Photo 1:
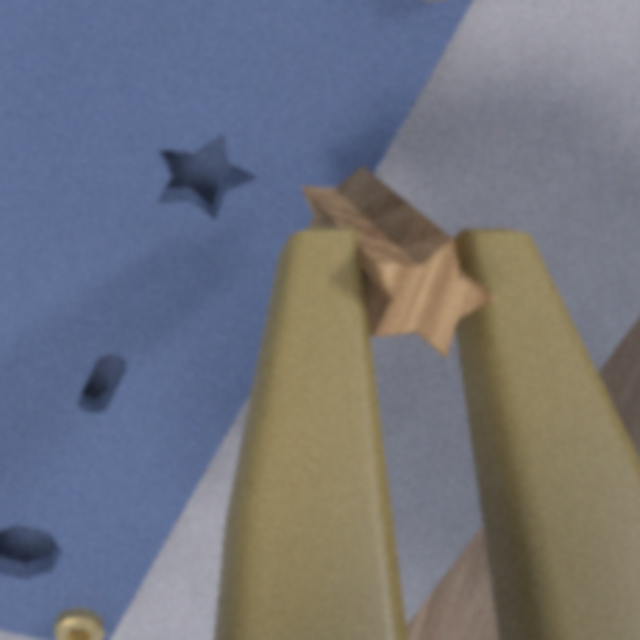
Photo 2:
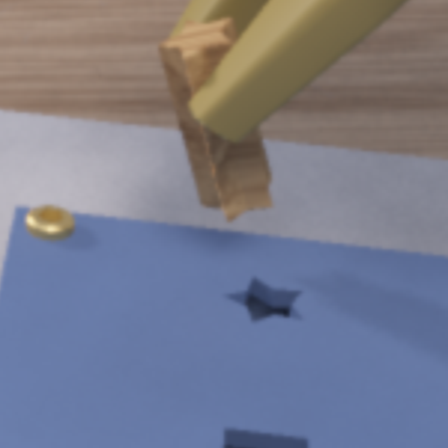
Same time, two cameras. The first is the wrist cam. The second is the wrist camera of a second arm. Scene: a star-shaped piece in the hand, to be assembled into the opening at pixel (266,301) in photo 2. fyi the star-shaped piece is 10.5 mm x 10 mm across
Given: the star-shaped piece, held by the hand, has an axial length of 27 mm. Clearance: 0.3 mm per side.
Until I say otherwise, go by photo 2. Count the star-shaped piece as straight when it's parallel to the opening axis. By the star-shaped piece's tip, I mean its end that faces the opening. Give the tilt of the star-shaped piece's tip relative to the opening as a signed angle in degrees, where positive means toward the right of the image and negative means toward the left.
+19°

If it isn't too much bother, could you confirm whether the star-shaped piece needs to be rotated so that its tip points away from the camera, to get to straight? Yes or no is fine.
No

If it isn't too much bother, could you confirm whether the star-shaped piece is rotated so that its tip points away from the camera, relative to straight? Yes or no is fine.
Yes

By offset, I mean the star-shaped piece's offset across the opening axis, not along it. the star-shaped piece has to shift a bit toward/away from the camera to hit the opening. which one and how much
toward, 12.1 mm

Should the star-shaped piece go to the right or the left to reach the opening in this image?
The right

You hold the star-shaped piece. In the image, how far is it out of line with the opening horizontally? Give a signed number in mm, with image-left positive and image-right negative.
+5.8 mm
